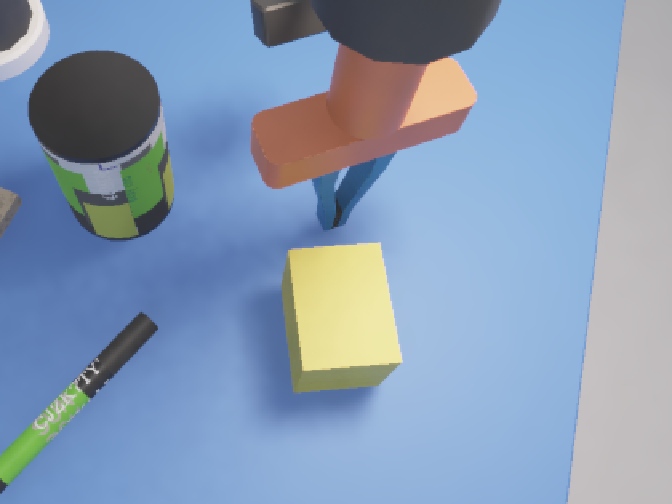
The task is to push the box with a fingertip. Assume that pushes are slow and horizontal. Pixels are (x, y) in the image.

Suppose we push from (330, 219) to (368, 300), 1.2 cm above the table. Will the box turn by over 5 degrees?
Yes.
